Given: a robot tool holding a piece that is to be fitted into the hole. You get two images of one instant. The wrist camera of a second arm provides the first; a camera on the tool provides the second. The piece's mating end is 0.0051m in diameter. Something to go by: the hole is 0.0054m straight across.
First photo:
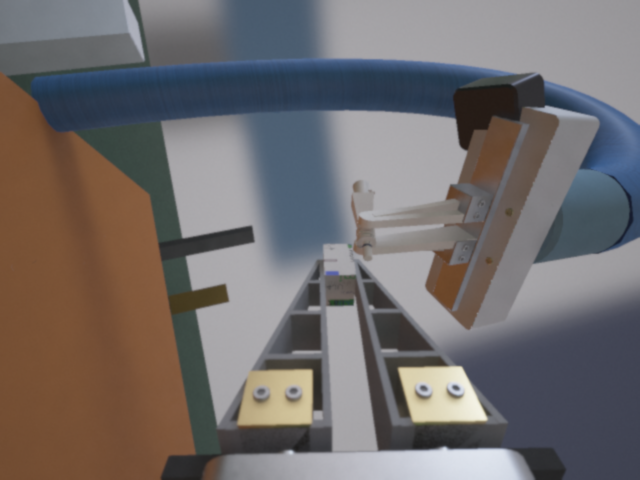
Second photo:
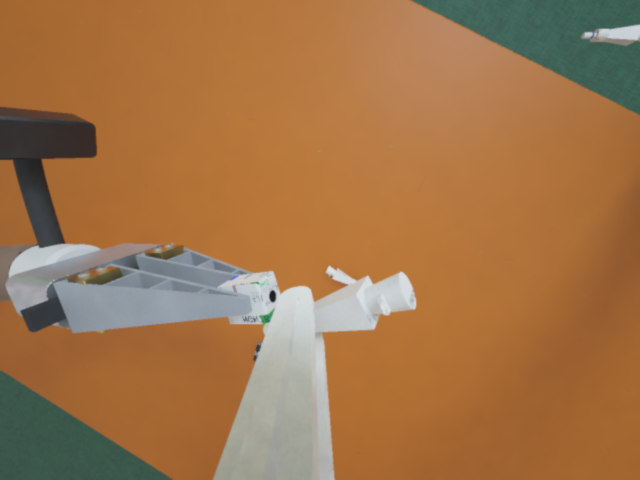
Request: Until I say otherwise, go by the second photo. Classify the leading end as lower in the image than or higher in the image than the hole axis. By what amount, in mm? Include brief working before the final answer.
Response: Leading end at (267, 330), hole at (272, 296)
Gap along the axis ≈ 7.0 mm
Pushed straight in, it lands at (254, 329)
Its miss has a component of 32.9 px down in the image
Scale that way ≈ 2.4 px/mm
Offset = 32.9 / 2.4 = 13.7 mm
=> lower, 13.7 mm

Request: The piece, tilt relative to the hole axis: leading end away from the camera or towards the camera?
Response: away

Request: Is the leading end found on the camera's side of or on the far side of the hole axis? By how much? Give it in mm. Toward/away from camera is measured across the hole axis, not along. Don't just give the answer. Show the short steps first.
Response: The second photo: leading end at (267, 330), hole at (272, 296)
The first photo: leading end at (368, 258), hole at (336, 258)
Let g be the gap along the axis, d the offset away from the second photo's camera, and s the offset downward in the second photo
s ≈ 13.7 mm
In the second photo it looks -2.3 mm out along the axis: 0.8 g + 0.6 d - 0.04 s = -2.3
In the first photo it looks 16.7 mm across the axis (right is positive): -0.91 d + 0.41 s = 16.7
Solving: g = 6.9 mm, d = -12.2 mm
=> camera's side, 12.2 mm

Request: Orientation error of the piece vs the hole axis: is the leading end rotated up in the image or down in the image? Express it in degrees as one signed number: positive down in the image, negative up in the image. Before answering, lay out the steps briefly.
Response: Leading end at (267, 330)
50 mm back along its center line: (382, 297)
If it were straight, that would be at (396, 330)
The difference has a component of 34.1 px up in the image
At about 3.42 px/mm, that's 34.1 / 3.42 = 10.0 mm
Its back end leans asin(10.0 / 50) = 12° that way, so its leading end points down in the image
=> +12
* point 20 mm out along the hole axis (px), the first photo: (334, 235)
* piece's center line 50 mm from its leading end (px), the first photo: (361, 194)
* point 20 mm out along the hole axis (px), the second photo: (310, 293)
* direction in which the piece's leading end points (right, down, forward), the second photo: [-0.79, 0.36, 0.50]
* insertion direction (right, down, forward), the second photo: [-0.89, 0.15, 0.44]
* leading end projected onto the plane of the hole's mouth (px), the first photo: (369, 267)
